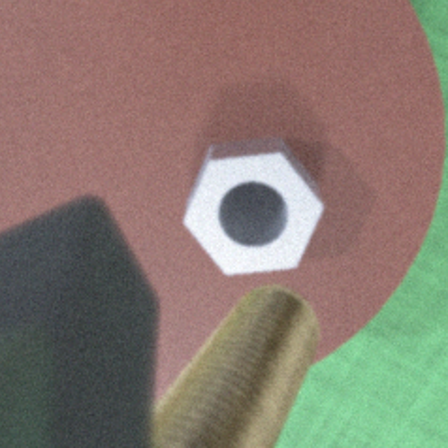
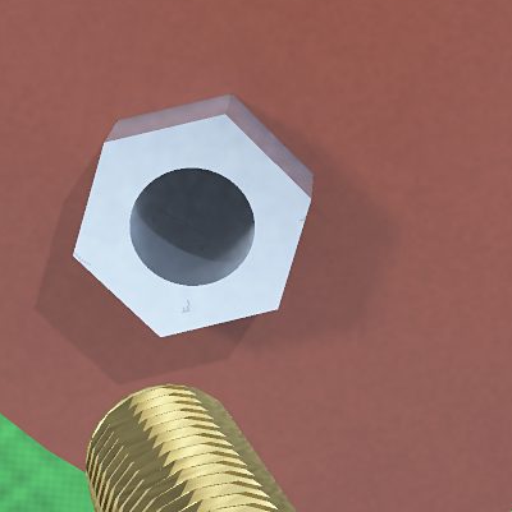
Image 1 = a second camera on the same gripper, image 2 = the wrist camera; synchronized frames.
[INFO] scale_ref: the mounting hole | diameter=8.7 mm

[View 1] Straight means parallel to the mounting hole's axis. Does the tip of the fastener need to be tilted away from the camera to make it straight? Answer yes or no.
no
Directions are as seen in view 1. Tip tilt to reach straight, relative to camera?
12.6° toward the camera.
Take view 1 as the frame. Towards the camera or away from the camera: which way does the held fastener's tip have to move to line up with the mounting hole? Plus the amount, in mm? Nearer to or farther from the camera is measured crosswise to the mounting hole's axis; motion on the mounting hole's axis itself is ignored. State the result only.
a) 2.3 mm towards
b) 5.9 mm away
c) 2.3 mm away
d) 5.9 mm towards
c
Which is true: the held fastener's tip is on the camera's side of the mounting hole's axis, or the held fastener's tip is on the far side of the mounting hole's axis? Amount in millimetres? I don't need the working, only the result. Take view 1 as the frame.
2.3 mm to the camera's side
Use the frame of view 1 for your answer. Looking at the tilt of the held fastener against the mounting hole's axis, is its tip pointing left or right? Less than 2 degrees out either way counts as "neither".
right
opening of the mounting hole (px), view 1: (253, 214)
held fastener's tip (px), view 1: (276, 328)
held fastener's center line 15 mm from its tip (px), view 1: (234, 397)
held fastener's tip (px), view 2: (161, 456)
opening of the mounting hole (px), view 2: (192, 227)
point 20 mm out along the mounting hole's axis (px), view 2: (155, 340)
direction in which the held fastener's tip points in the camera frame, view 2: [-0.36, -0.07, 0.93]
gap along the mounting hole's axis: 28.6 mm
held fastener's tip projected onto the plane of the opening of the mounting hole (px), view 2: (212, 264)
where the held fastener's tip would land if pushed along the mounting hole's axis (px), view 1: (269, 196)
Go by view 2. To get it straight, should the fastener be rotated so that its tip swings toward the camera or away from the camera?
Toward the camera
